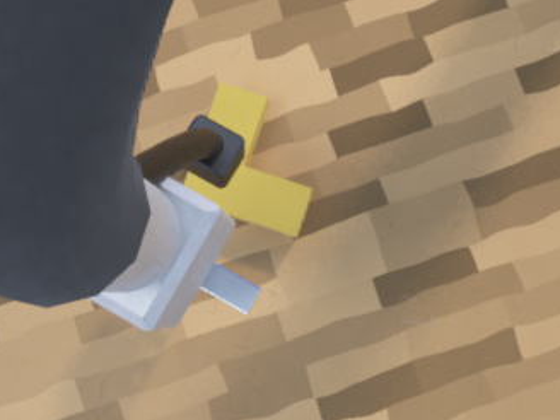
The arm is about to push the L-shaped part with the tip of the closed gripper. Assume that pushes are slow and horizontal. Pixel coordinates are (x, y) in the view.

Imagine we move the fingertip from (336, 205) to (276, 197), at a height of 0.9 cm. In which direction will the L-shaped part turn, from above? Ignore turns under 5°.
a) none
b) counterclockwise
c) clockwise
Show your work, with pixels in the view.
In the view, it goes mostly left.
The center of mass is at (241, 169).
The push's line passes below the center of mass.
Pushing left, below the center of mass, turns it clockwise.
Answer: c
